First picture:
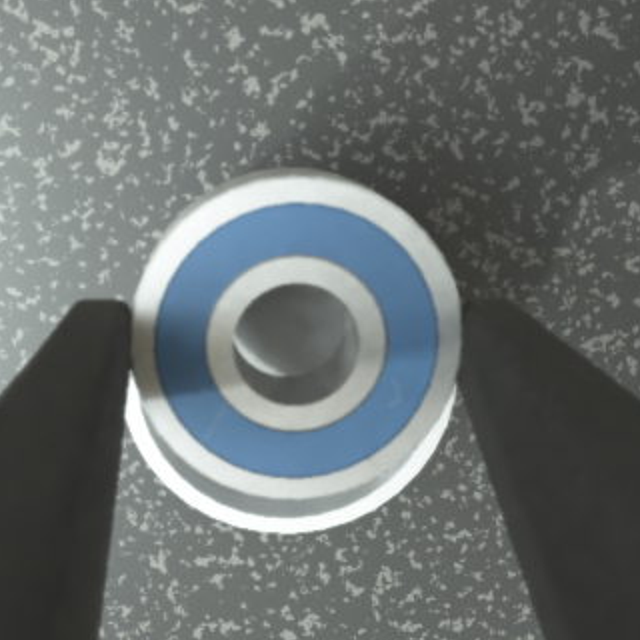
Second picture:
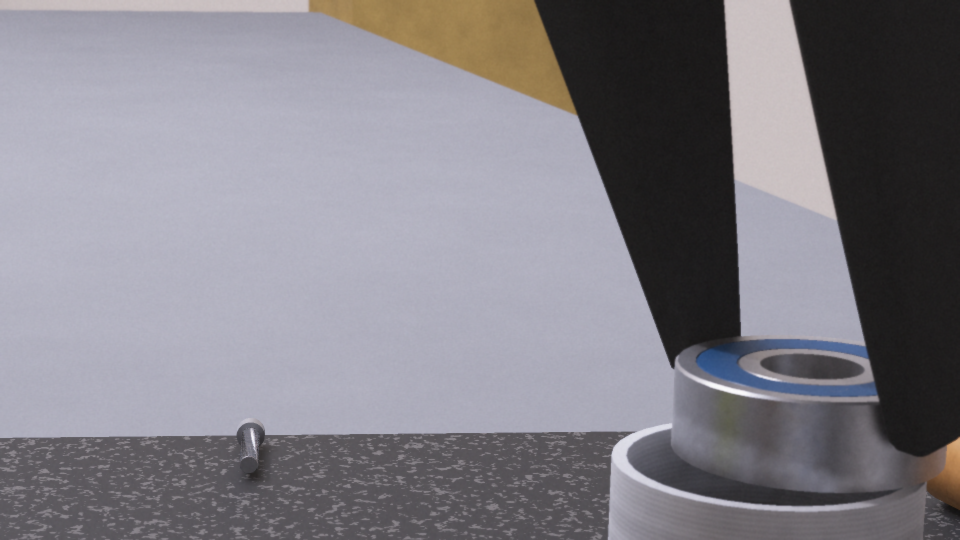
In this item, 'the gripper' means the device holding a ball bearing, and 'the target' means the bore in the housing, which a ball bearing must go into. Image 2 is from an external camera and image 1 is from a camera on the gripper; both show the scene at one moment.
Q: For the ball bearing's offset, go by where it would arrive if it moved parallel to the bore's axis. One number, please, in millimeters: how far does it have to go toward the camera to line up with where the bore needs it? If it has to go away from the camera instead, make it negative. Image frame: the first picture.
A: -6 mm
